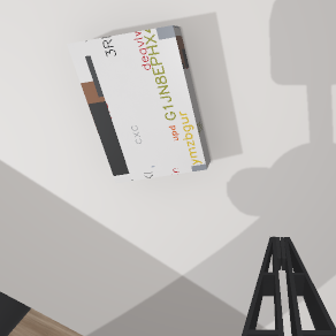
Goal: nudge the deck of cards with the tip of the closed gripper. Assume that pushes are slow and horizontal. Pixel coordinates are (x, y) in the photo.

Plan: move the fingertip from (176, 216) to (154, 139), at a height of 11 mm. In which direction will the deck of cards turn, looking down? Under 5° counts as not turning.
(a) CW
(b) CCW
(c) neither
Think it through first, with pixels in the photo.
In the photo, it goes mostly up.
The center of mass is at (146, 108).
The push's line passes through the center of mass.
Pushing up, through the center of mass, slides it with almost no turn.
Answer: c
